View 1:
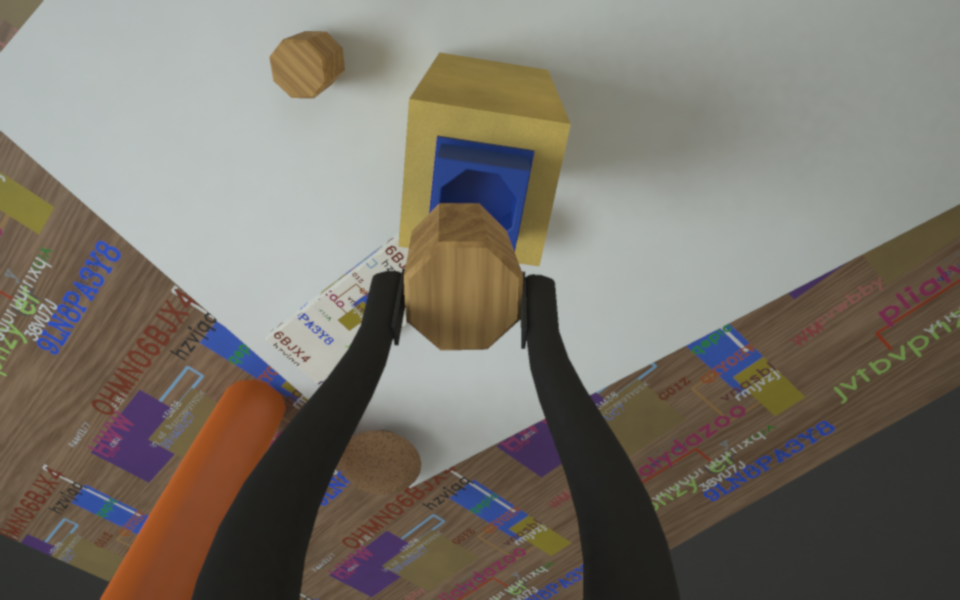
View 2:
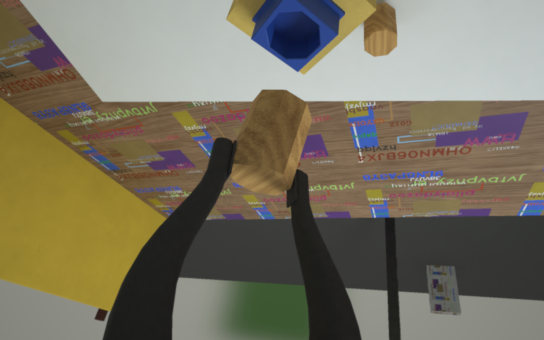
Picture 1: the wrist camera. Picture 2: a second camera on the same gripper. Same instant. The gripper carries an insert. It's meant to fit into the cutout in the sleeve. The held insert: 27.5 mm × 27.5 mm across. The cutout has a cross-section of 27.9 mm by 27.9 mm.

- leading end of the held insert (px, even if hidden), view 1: (459, 248)
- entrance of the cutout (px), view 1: (477, 208)
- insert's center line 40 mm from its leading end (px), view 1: (464, 299)
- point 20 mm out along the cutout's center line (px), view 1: (475, 230)
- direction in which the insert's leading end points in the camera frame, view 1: [-0.07, -0.39, 0.92]
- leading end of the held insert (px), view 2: (282, 108)
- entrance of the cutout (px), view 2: (293, 37)
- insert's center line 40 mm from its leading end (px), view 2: (256, 180)
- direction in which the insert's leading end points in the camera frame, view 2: [0.29, -0.85, 0.44]
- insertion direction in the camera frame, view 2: [0.15, -0.84, 0.53]
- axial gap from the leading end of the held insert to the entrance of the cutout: 45.5 mm
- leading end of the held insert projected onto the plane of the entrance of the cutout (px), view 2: (293, 48)
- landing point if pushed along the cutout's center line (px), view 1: (467, 193)
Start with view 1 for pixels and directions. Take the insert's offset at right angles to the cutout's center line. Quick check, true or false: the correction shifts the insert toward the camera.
False
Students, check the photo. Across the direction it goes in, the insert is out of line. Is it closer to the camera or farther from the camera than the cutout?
Closer
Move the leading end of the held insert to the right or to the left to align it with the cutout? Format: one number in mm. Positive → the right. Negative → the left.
4.4
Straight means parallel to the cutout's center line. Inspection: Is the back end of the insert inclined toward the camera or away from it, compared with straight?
The back end is inclined 9° toward the camera.
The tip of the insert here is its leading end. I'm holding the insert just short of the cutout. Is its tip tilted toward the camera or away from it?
Away from the camera.
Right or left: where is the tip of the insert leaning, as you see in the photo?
left
